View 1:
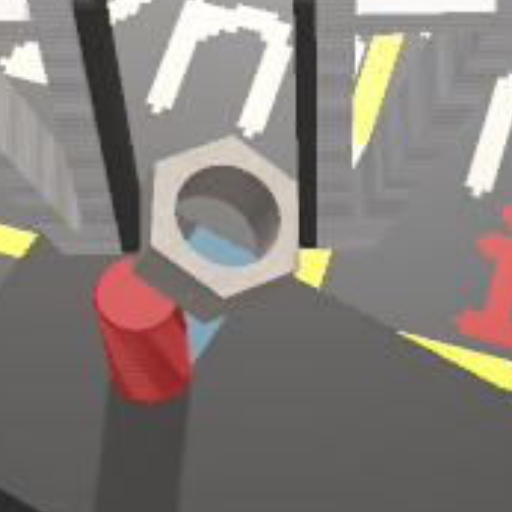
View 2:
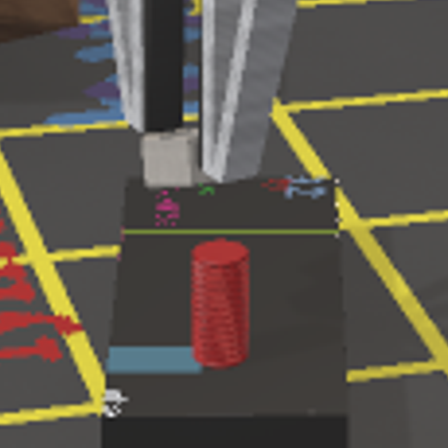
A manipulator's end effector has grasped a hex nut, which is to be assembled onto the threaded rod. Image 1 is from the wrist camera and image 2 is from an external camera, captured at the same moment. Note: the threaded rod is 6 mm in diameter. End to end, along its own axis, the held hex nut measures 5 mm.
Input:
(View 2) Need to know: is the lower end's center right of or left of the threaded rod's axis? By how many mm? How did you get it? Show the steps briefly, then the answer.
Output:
Lower end at [193, 182], threaded rod at [220, 251]
Gap along the axis ≈ 6.1 mm
Pushed straight on, it lands at [193, 235]
Its miss has a component of 26.9 px left
Scale that way ≈ 9.66 px/mm
Offset = 26.9 / 9.66 = 2.8 mm
Answer: 2.8 mm left
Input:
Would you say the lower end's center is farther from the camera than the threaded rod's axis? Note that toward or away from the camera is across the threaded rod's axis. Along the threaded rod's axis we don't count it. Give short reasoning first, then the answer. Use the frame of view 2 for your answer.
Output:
View 2: lower end at [193, 182], threaded rod at [220, 251]
View 1: lower end at [206, 245], threaded rod at [137, 292]
Let g be the gap along the axis, d the offset away from view 2's camera, and s the offset to the right in view 2
s ≈ -2.8 mm
In view 2 it looks 7.2 mm out along the axis: 0.91 g + 0.42 d = 7.2
In view 1 it looks 2.2 mm out along the axis: 0.45 g - 0.59 d - 0.67 s = 2.2
Solving: g = 6.0 mm, d = 4.1 mm
Answer: yes
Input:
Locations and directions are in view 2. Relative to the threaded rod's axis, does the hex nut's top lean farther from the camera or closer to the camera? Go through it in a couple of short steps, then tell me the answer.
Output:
If it were straight, the hex nut would be seen about 66° from end-on
It's seen about 85° from end-on
Its top leans 85 - 66 = 19° farther from the camera, so its lower end points closer to the camera
Answer: farther
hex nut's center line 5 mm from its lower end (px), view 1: [227, 216]
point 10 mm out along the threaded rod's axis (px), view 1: [124, 221]
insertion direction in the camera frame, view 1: [-0.02, 0.43, 0.90]
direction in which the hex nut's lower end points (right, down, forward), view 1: [-0.33, 0.33, 0.88]
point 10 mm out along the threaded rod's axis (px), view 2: [220, 163]
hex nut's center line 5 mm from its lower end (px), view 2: [189, 134]
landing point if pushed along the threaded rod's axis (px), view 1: [211, 287]
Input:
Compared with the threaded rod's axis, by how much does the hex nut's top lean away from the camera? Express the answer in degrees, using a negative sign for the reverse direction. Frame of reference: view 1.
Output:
-8
